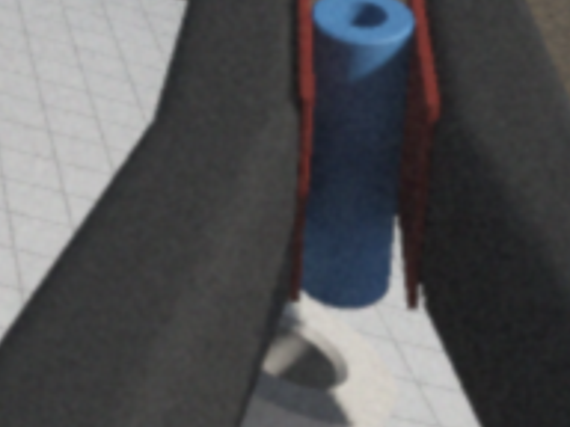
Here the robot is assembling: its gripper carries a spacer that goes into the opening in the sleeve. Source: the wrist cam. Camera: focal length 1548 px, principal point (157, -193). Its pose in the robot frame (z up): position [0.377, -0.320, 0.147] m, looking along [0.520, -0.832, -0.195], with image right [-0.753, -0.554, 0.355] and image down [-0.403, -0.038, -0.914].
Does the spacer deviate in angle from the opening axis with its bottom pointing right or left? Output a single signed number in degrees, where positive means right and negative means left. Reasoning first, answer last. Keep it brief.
Bottom at (342, 277)
20 mm back along its center line: (356, 93)
If it were straight, that would be at (427, 85)
The difference has a component of 61.5 px left
At about 11.63 px/mm, that's 61.5 / 11.63 = 5.3 mm
Its rear end leans asin(5.3 / 20) = 15° that way, so its bottom points right
So: 15

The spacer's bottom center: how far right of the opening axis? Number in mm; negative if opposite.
1.8

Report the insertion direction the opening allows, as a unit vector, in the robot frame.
[0.00, 0.00, -1.00]

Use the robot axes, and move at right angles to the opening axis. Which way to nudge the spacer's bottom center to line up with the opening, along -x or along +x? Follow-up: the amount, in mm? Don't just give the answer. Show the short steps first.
Move right ≈ -1.8 mm, along [-0.95, -0.33, 0.00]
Move farther from the camera ≈ -3.5 mm, along [0.33, -0.95, 0.00]
x: -1.8 × -0.95 + -3.5 × 0.33 = 0.6 mm
So: +x, 0.6 mm

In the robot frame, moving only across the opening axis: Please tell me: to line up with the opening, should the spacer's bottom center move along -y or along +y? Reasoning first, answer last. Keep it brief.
Move right ≈ -1.8 mm, along [-0.95, -0.33, 0.00]
Move farther from the camera ≈ -3.5 mm, along [0.33, -0.95, 0.00]
y: -1.8 × -0.33 + -3.5 × -0.95 = 3.9 mm
So: +y

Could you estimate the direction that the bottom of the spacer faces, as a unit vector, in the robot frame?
[-0.16, -0.36, -0.92]

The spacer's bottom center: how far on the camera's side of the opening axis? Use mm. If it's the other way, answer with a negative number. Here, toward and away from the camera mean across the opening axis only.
-3.5

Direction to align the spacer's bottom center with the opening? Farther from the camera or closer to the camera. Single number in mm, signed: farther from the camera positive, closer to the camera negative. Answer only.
-3.5

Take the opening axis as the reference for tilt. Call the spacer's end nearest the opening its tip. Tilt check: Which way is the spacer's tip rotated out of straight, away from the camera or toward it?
The tip is rotated 17° away from the camera.

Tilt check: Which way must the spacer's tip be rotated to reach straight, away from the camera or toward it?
The tip must be rotated 17° toward the camera.

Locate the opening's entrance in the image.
(289, 347)

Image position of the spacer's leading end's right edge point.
(389, 289)

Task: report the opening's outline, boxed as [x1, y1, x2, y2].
[238, 313, 340, 383]

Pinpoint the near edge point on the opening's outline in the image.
(278, 372)

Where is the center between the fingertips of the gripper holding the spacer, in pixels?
(351, 69)

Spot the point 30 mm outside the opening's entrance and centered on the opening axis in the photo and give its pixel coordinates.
(417, 55)

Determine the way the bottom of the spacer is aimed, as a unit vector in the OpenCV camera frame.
[-0.01, 0.92, 0.39]

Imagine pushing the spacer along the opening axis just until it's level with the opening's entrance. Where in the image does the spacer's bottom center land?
(314, 340)
